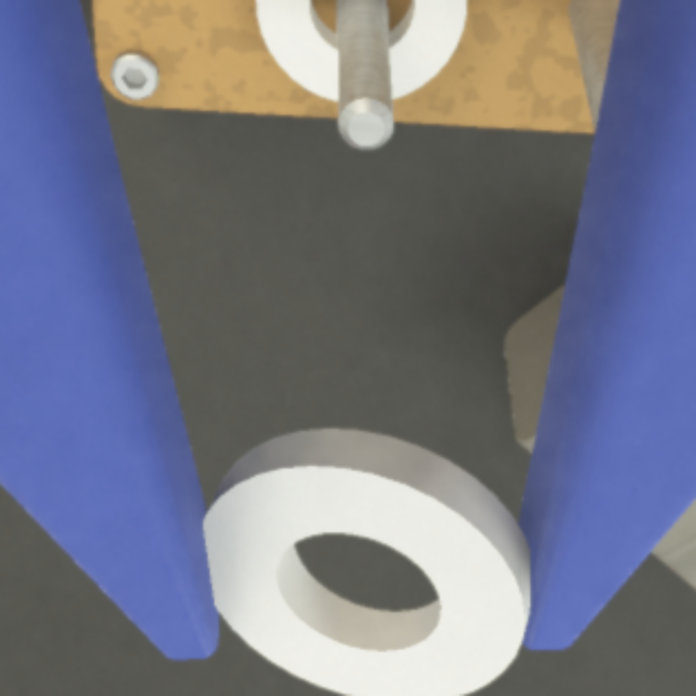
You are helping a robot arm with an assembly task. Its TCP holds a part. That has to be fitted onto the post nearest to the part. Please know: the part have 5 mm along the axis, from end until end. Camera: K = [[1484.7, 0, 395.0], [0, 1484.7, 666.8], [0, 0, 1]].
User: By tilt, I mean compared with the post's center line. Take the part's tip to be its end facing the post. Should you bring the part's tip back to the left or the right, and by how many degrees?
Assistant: The left, 17°

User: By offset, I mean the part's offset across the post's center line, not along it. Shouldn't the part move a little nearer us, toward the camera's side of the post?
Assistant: No

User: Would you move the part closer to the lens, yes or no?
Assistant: No

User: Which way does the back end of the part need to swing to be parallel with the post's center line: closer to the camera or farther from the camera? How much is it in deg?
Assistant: closer, 1°

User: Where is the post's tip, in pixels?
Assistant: [366, 129]

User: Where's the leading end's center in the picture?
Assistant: [373, 554]

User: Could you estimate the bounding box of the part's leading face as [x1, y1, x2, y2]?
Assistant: [216, 426, 535, 663]

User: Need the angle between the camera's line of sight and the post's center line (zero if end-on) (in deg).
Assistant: 30°

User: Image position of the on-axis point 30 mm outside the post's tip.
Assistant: [371, 273]

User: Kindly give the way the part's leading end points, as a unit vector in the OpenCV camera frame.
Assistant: [0.26, -0.75, 0.61]

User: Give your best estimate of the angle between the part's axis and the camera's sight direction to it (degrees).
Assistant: 49°

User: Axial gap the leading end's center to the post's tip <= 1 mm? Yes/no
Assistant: no

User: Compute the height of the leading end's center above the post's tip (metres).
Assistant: 0.0784 m

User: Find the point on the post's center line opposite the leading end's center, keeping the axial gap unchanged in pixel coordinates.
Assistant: [382, 593]

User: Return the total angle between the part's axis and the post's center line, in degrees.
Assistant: 17°
